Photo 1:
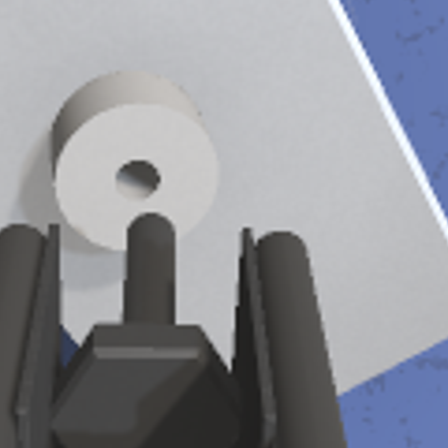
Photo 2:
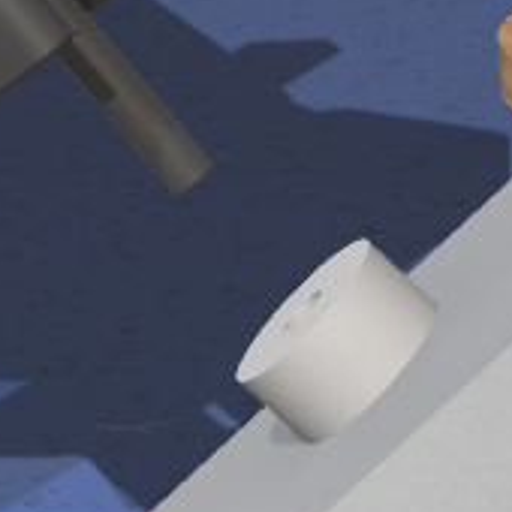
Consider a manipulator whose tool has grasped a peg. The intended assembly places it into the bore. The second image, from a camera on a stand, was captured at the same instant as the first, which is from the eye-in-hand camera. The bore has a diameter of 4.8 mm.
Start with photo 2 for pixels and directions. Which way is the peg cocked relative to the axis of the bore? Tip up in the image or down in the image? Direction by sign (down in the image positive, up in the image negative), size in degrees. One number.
7

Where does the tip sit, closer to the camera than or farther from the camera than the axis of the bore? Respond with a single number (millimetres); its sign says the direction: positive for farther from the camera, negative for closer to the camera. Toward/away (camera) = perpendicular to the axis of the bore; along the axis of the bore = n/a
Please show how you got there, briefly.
Photo 2: tip at [194, 179], bore at [302, 310]
Photo 1: tip at [151, 234], bore at [137, 180]
Let g be the gap along the axis, d the offset away from photo 2's camera, and s the offset downward in photo 2
s ≈ -2.1 mm
In photo 2 it looks 15.1 mm out along the axis: 0.98 g + 0.2 d = 15.1
In photo 1 it looks -0.1 mm across the axis (right is positive): -0.79 d + 0.61 s = -0.1
Solving: g = 15.7 mm, d = -1.5 mm
Answer: -1.5
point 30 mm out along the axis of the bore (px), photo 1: [181, 344]
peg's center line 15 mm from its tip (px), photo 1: [148, 322]
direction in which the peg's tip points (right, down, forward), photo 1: [0.01, -0.54, 0.84]
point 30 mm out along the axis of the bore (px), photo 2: [58, 87]
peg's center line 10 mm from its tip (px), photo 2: [121, 94]
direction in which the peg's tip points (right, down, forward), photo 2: [0.62, 0.76, 0.21]
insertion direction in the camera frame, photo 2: [0.69, 0.66, 0.29]
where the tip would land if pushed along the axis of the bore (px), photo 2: [320, 295]
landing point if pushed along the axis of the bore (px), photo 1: [131, 159]
